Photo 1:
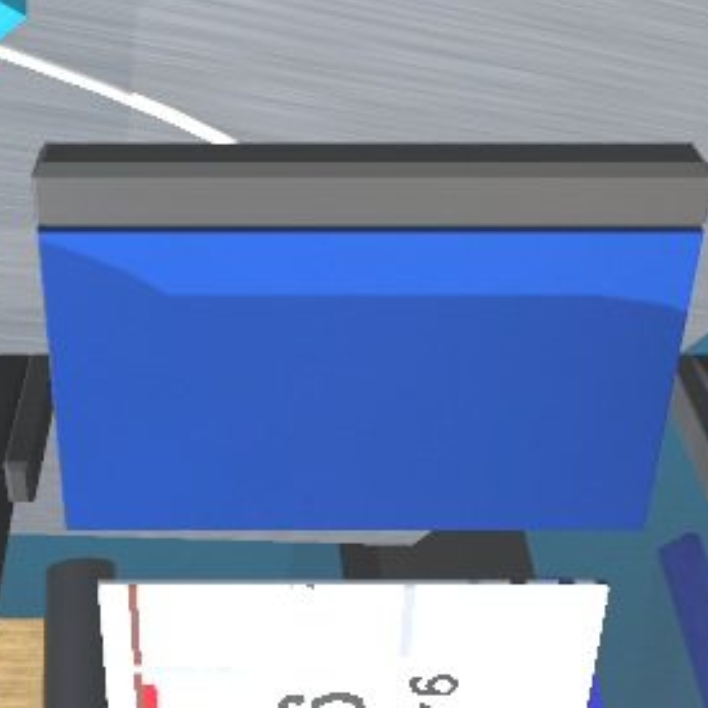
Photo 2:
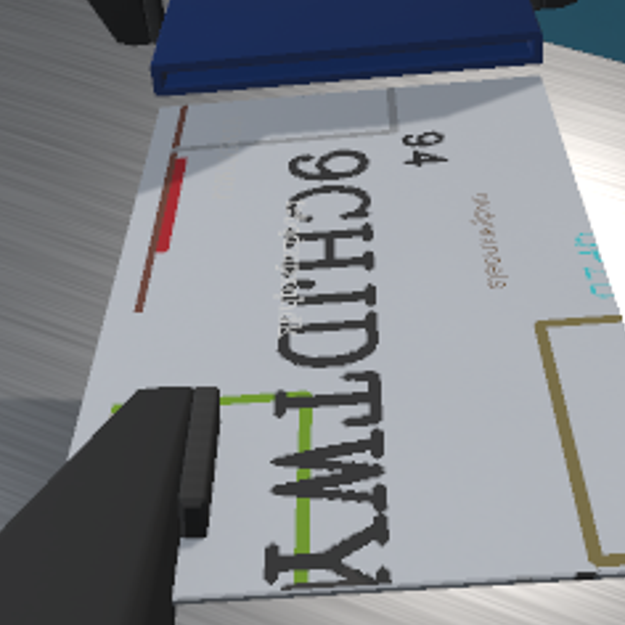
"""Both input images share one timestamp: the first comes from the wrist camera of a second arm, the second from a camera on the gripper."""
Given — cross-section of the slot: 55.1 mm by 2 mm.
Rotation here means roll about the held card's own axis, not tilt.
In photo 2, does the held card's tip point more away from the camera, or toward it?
away

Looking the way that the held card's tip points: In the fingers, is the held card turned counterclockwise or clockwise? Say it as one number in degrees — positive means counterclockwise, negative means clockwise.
6

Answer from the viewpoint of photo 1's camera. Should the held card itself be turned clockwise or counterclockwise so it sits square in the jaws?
counterclockwise

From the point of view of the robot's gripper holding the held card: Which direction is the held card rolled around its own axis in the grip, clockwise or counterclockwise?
counterclockwise
